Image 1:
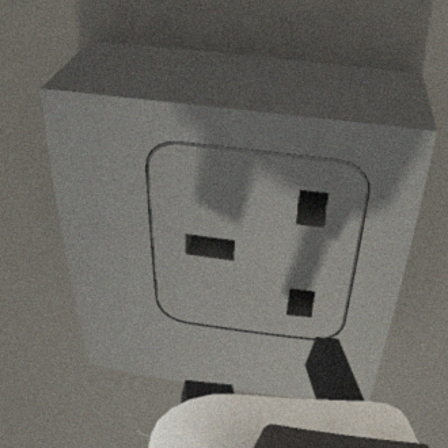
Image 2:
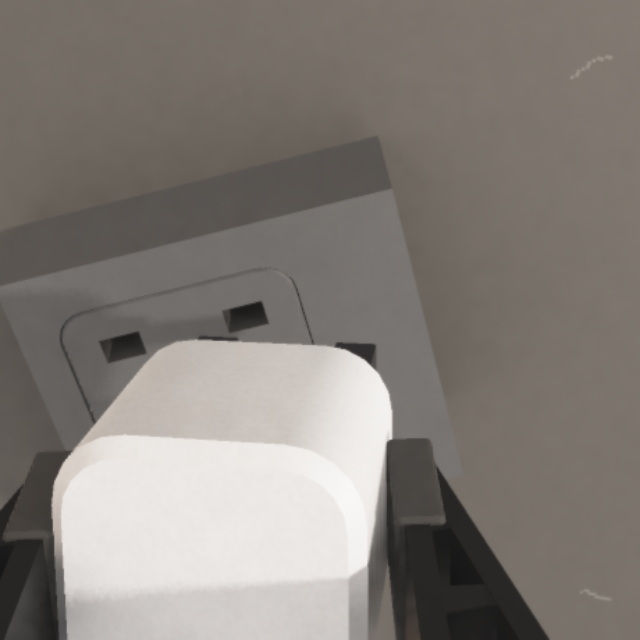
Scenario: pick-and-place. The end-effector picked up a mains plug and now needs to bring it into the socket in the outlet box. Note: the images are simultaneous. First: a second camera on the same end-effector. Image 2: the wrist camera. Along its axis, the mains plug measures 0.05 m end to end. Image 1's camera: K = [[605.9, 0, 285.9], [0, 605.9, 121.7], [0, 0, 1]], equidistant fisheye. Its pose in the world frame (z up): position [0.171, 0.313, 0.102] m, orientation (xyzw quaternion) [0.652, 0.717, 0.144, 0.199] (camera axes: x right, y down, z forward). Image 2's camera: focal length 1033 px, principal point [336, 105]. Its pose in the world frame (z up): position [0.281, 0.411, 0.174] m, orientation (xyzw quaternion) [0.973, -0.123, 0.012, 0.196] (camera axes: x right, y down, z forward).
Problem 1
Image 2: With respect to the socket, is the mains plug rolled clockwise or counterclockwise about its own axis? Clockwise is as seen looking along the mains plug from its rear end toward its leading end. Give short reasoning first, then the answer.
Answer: Across its leading end, its midline runs from [203, 402] to [377, 412]
Matched to the socket, that would run from [205, 420] to [374, 393]
So it's rolled about 13° clockwise
Answer: clockwise

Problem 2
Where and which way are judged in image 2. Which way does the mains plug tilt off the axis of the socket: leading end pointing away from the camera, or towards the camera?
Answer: away

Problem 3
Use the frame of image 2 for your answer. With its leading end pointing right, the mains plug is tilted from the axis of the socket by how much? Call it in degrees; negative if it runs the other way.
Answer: +13

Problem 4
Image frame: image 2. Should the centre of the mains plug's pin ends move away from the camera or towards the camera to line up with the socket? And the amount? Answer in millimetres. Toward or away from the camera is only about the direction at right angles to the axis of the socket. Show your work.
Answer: Image 2: leading end at [289, 407], socket at [199, 375]
Image 1: leading end at [249, 392], socket at [251, 252]
Let g be the gap along the axis, d the offset away from image 2's camera, and s the offset to the right in image 2
s ≈ 15.0 mm
In image 2 it looks 4.2 mm out along the axis: 0.6 g + 0.8 d - 0.05 s = 4.2
In image 1 it looks 23.8 mm out along the axis: 0.66 g - 0.12 d + 0.74 s = 23.8
Solving: g = 17.9 mm, d = -7.3 mm
Answer: away, 7.3 mm

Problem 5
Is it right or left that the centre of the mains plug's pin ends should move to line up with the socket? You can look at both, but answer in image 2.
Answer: left

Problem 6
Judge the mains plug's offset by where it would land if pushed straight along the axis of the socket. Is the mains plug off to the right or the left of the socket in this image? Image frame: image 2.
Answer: The right

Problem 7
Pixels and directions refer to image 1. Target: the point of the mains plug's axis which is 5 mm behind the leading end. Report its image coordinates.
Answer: [253, 413]

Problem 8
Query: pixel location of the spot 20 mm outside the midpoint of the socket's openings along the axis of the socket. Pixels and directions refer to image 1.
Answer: [233, 337]

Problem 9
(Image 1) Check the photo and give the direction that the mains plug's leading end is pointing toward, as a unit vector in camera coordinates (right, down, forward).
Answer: [-0.19, -0.34, 0.92]

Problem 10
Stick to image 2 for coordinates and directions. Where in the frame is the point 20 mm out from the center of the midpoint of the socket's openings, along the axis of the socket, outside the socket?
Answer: [193, 453]

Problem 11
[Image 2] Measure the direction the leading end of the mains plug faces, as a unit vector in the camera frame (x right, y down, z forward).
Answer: [0.14, -0.15, 0.98]

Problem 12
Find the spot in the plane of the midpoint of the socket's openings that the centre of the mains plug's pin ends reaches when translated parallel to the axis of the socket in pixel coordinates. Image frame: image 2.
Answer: [286, 341]

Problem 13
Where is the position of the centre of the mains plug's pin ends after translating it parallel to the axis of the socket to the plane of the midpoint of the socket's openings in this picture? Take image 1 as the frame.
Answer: [262, 318]

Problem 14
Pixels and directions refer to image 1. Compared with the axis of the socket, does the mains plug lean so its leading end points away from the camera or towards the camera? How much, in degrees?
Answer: away, 11 degrees

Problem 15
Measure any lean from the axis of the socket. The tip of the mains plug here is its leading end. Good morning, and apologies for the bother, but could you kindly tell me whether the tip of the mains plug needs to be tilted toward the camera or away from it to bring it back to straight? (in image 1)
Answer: Toward
